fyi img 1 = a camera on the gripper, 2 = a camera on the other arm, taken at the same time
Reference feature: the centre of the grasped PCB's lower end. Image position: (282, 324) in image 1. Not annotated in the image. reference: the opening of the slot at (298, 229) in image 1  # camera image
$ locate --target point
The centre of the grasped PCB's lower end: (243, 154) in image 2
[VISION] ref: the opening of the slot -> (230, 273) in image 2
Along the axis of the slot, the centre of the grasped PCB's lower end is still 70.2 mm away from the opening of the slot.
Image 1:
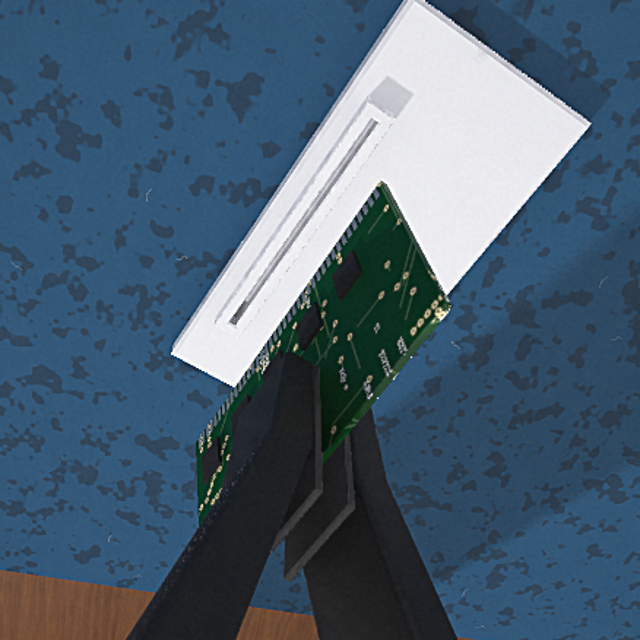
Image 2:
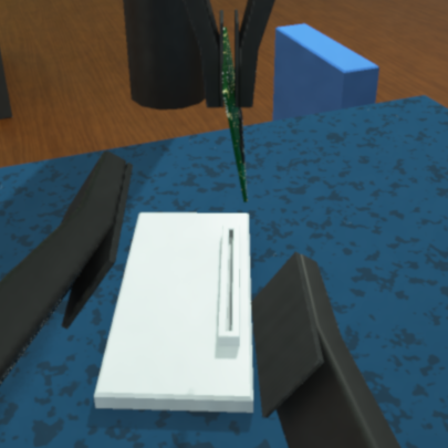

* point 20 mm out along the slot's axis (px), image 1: (297, 257)
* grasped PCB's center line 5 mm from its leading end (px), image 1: (284, 337)
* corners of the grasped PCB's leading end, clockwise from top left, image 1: (375, 187), (381, 190), (204, 439), (199, 437)
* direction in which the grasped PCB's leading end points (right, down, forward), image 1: [-0.13, -0.56, 0.82]
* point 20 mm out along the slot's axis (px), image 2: (230, 241)
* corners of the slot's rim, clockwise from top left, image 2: (228, 229), (233, 229), (231, 328), (226, 328)
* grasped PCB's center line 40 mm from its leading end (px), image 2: (227, 71)
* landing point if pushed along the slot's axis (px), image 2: (242, 278)
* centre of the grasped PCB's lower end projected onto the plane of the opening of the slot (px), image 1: (288, 210)
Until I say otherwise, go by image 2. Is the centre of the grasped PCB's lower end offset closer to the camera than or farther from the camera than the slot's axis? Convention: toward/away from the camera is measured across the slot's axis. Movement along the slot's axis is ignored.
closer
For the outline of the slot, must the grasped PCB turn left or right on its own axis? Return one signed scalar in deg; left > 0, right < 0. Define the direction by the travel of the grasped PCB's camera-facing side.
1
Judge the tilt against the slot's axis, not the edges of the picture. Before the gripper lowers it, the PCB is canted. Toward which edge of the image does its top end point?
Left
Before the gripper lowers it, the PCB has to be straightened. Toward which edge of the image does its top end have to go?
Right
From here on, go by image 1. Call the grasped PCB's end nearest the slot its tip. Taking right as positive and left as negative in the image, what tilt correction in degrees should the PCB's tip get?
8°
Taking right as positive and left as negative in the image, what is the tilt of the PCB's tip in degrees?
-8°
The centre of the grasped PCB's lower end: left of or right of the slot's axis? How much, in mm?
left, 3.3 mm
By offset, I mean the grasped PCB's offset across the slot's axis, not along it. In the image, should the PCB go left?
No
